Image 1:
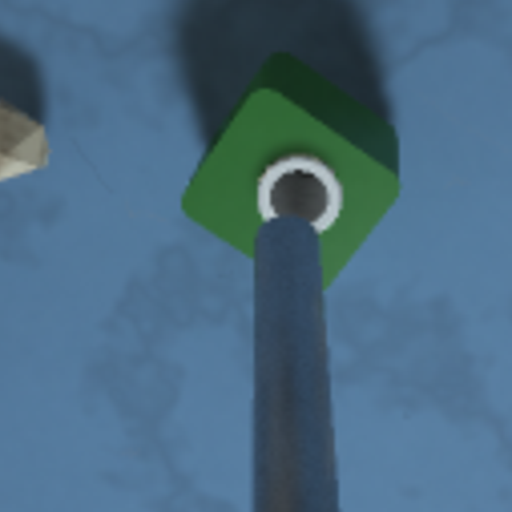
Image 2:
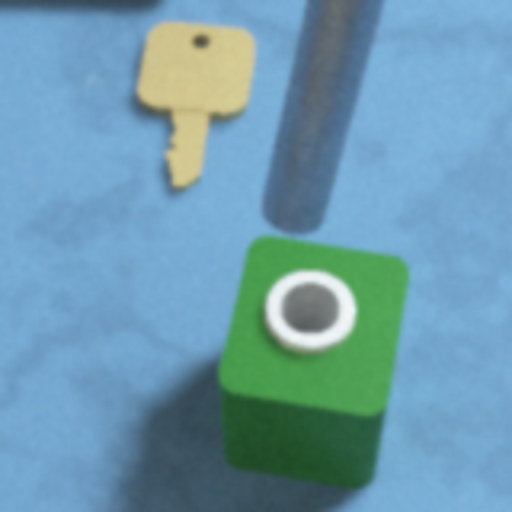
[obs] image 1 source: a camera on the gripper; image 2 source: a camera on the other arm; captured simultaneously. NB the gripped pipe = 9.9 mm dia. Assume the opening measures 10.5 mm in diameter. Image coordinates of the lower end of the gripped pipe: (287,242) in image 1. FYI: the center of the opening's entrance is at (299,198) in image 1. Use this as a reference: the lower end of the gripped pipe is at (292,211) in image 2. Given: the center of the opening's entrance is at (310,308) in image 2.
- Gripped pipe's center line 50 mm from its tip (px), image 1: (295,485)
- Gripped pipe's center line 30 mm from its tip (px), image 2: (332,54)
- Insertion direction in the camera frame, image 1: [0.03, -0.41, 0.91]
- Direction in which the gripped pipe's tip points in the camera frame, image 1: [-0.07, -0.60, 0.80]

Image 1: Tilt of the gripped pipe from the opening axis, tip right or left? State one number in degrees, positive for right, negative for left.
-8

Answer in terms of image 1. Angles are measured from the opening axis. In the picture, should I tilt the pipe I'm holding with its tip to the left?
No
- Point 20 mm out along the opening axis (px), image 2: (313,243)
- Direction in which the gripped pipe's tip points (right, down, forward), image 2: [-0.19, 0.60, 0.78]
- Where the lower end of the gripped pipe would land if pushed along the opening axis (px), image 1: (301,178)

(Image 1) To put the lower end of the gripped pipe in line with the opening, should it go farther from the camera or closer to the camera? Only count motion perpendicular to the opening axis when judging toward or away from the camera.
Farther

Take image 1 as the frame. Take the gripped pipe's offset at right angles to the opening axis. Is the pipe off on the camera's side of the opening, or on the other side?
the camera's side
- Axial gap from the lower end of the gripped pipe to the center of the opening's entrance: 30.6 mm

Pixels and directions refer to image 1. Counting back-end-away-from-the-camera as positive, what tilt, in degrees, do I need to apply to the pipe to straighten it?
-11 degrees
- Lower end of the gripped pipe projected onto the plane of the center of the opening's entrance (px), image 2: (289,314)
